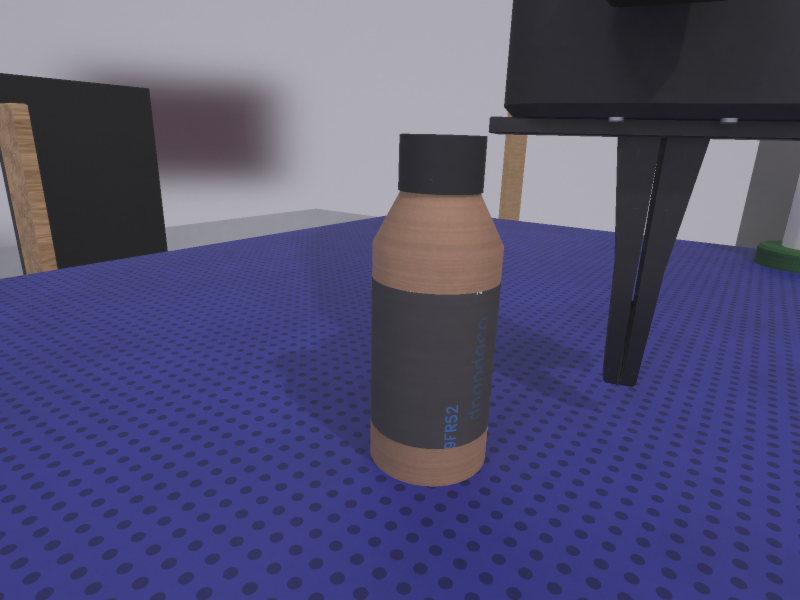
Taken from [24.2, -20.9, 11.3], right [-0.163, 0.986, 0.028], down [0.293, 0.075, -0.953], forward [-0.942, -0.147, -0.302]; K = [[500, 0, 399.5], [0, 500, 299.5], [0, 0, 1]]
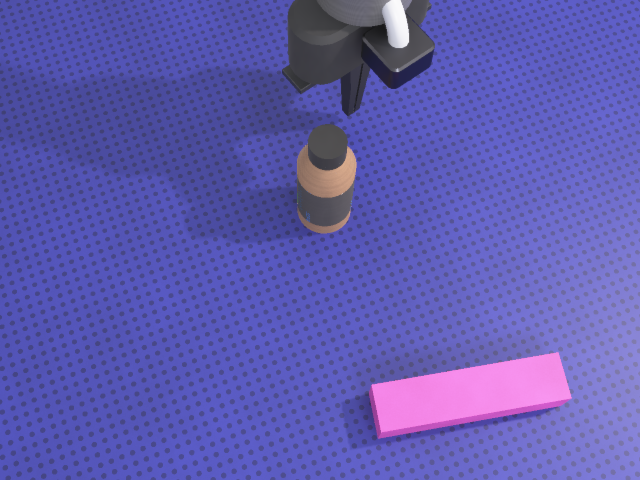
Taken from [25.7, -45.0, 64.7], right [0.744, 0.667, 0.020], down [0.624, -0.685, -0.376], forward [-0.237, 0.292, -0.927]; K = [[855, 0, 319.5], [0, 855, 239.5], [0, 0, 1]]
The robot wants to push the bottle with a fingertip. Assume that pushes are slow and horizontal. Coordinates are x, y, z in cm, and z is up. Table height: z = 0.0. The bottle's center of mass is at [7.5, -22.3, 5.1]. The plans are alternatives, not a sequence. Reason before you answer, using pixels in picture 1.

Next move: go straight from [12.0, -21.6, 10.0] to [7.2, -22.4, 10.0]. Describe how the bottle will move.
Center of mass: [433, 326]
Path: [455, 199] to [439, 183]
The push is 10.0 cm up, and the edge of the base is 2.2 cm past the center of mass.
Tipping takes table friction over about 0.2, and most tables have more.
Answer: It starts to tip over.

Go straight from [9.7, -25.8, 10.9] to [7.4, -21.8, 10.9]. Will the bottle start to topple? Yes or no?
Center of mass: [433, 326]
Path: [315, 156] to [458, 158]
The push is 10.9 cm up, and the edge of the base is 2.2 cm past the center of mass.
Tipping takes table friction over about 0.2, and most tables have more.
Answer: Yes
